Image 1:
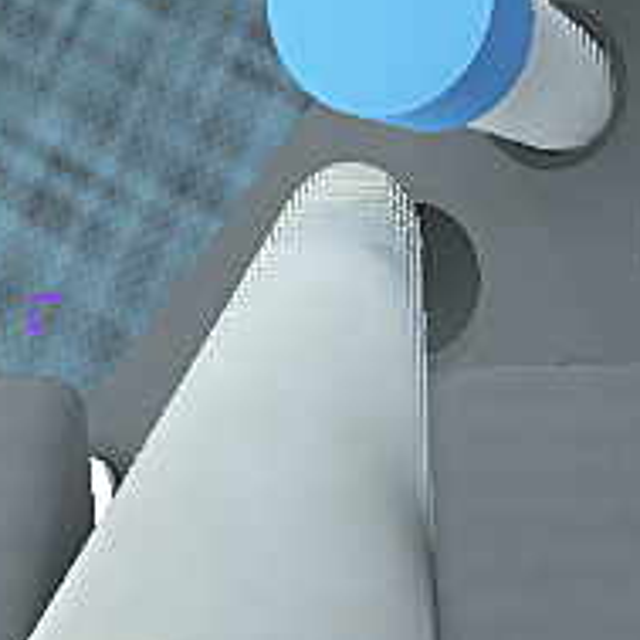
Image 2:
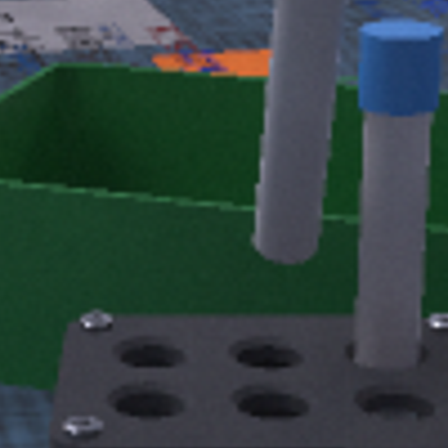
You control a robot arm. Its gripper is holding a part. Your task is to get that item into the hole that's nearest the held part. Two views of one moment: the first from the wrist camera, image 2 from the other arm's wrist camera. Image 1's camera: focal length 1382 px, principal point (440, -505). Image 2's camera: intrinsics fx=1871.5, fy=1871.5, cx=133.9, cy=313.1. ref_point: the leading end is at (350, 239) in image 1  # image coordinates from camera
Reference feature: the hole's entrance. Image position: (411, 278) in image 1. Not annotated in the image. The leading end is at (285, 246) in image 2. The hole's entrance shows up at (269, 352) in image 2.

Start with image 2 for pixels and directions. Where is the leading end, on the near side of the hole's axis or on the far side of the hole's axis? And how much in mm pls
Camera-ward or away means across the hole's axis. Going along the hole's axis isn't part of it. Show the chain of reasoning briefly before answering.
Image 2: leading end at (285, 246), hole at (269, 352)
Image 1: leading end at (350, 239), hole at (411, 278)
Let g be the gap along the axis, d the offset away from image 2's camera, and s the offset to the right in image 2
s ≈ 2.4 mm
In image 2 it looks 18.9 mm out along the axis: 0.92 g + 0.39 d = 18.9
In image 1 it looks -3.2 mm across the axis (down is positive): -0.74 d - 0.67 s = -3.2
Solving: g = 19.6 mm, d = 2.2 mm
=> 2.2 mm to the far side

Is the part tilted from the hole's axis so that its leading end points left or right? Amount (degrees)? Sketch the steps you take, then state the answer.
Leading end at (285, 246)
30 mm back along its center line: (300, 102)
If it were straight, that would be at (289, 81)
The difference has a component of 11.2 px right
At about 5.91 px/mm, that's 11.2 / 5.91 = 1.9 mm
Its back end leans asin(1.9 / 30) = 4° that way, so its leading end points left
=> 4° left

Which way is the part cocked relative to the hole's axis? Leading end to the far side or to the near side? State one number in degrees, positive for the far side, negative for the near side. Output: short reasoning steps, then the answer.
If it were straight, the part would be seen about 70° from end-on
It's seen about 54° from end-on
Its back end leans 70 - 54 = 16° to the near side, so its leading end points to the far side
=> 16

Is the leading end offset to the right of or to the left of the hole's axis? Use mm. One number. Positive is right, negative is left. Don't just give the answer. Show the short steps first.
Leading end at (285, 246), hole at (269, 352)
Gap along the axis ≈ 19.6 mm
Pushed straight in, it lands at (283, 347)
Its miss has a component of 13.2 px right
Scale that way ≈ 5.53 px/mm
Offset = 13.2 / 5.53 = 2.4 mm
=> 2.4
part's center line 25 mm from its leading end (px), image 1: (333, 305)
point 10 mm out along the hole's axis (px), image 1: (381, 281)
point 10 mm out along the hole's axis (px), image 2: (270, 300)
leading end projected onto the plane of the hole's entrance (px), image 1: (411, 238)

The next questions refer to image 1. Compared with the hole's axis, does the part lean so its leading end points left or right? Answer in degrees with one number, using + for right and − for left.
-15

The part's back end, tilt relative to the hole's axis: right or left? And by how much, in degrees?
15° right
